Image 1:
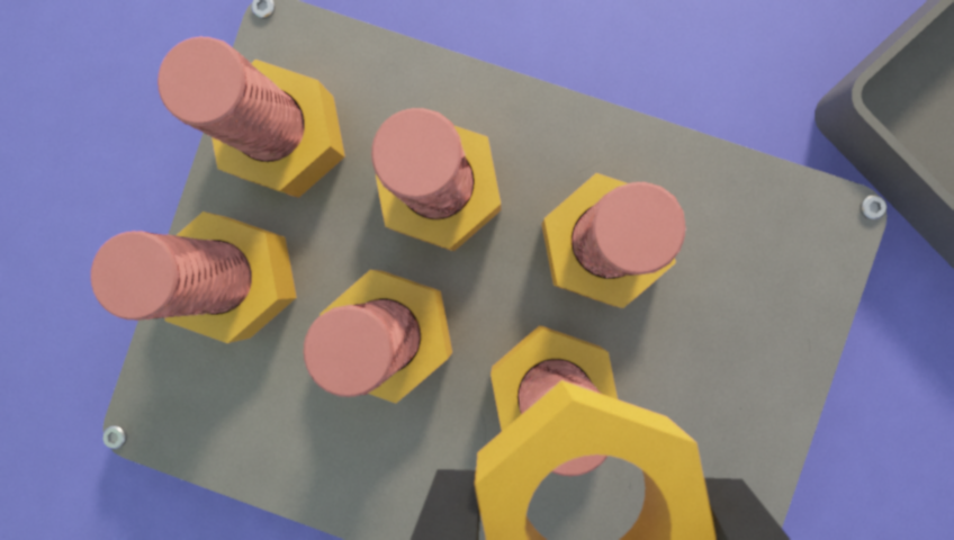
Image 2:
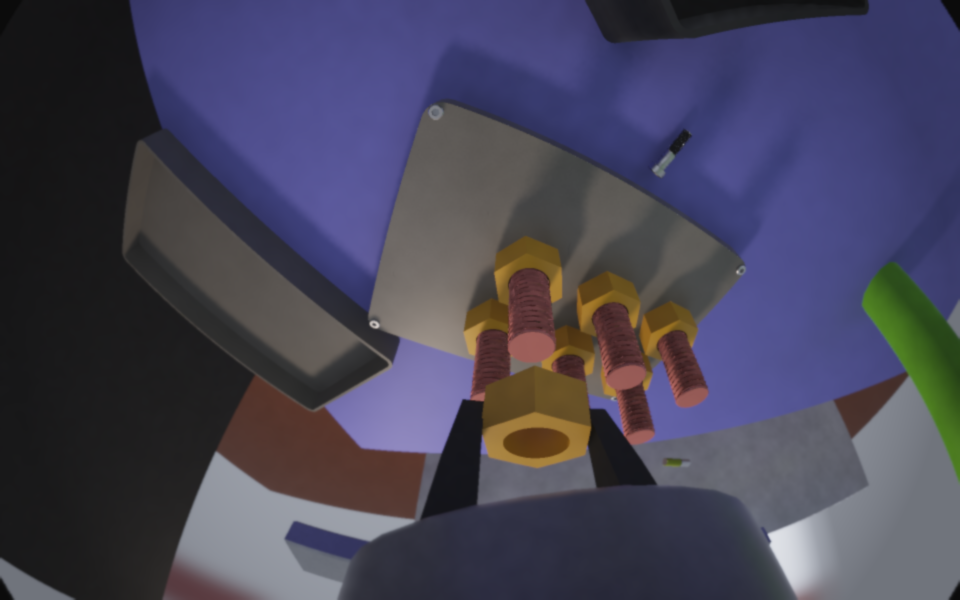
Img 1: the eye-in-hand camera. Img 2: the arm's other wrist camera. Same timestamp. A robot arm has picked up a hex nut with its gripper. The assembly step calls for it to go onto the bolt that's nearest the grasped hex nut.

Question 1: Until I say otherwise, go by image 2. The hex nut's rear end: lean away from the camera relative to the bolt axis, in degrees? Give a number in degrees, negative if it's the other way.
-2
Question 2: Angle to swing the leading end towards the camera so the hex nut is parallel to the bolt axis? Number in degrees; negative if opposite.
2
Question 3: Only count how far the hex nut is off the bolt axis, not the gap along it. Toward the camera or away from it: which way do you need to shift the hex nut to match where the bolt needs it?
Away
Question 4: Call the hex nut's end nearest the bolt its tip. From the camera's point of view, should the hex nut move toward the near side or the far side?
Toward the far side.
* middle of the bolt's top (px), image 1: (569, 430)
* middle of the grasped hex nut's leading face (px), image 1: (582, 488)
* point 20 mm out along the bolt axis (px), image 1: (579, 454)
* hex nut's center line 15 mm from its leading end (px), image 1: (595, 522)
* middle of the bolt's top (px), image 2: (532, 348)
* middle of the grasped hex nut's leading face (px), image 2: (536, 400)
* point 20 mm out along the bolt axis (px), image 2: (533, 389)
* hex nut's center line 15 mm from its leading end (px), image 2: (536, 438)
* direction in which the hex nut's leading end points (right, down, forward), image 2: [0.10, -0.63, 0.77]
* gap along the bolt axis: 27.3 mm
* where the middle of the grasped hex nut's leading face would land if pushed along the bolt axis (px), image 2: (534, 341)
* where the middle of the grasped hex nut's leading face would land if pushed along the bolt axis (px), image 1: (568, 448)
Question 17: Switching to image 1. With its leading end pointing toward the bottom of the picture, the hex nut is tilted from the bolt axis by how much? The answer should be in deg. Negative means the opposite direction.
-1
